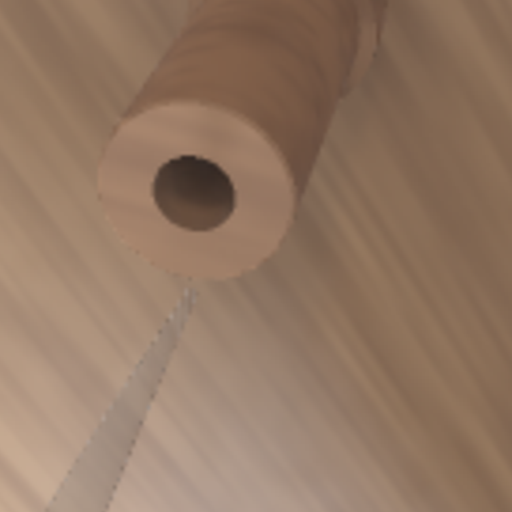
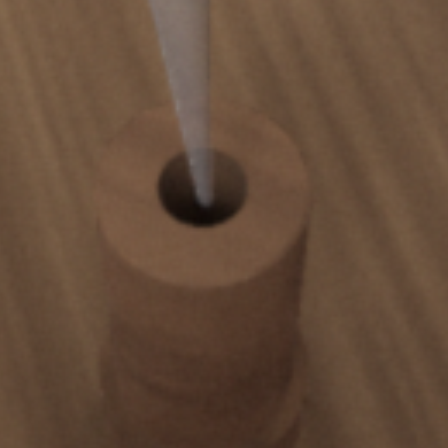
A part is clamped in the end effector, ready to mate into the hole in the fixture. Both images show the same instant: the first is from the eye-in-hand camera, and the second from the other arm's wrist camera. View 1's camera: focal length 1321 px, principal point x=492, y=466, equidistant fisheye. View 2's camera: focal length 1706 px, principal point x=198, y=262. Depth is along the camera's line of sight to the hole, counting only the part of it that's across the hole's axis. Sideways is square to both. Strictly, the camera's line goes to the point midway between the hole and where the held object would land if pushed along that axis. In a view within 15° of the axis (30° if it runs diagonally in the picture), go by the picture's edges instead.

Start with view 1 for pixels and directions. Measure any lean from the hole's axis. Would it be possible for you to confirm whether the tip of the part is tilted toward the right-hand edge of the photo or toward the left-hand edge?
It is tilted toward the right-hand edge.
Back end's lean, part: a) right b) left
b
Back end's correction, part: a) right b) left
a
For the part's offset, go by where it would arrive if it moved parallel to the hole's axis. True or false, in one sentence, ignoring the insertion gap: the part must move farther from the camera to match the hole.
False, it must not move farther from the camera.
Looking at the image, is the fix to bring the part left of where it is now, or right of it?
The fix is to bring it left.
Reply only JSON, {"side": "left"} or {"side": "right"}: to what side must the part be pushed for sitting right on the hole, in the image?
{"side": "left"}
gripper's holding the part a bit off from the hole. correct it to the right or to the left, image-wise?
to the left
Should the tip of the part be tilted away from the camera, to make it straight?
Yes
